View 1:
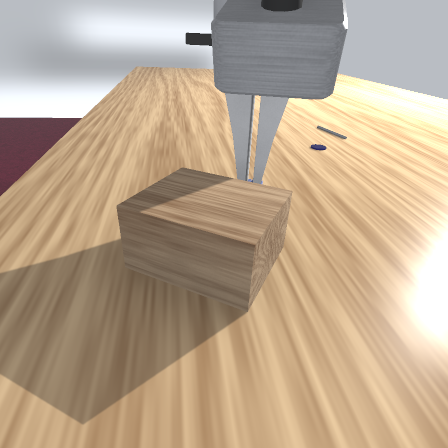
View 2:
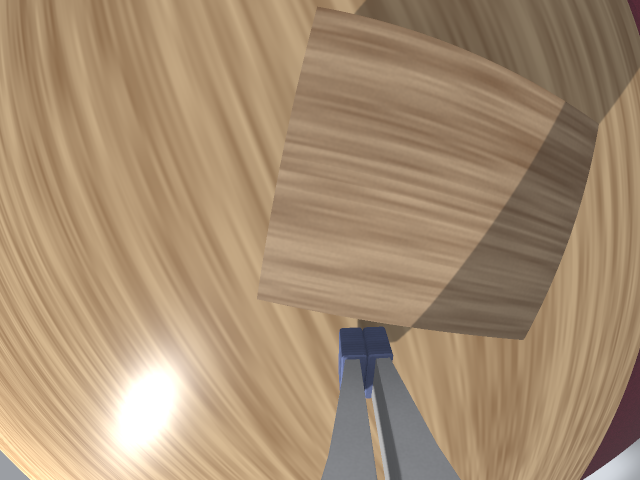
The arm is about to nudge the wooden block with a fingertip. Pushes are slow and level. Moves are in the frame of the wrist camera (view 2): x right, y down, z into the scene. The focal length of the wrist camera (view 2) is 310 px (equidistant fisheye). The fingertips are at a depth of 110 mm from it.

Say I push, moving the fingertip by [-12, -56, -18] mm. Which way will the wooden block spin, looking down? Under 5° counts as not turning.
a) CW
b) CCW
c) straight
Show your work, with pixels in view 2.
The push goes from [360, 349] to [331, 189].
In view 2, it goes mostly up.
The center of mass is at [428, 186]. Projected to the push's height, it's at [413, 179].
The push's line passes left of the center of mass.
Pushing up, left of the center of mass, turns it clockwise.
Answer: a

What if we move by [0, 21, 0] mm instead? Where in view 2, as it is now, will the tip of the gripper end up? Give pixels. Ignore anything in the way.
[358, 398]

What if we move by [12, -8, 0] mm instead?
[393, 327]
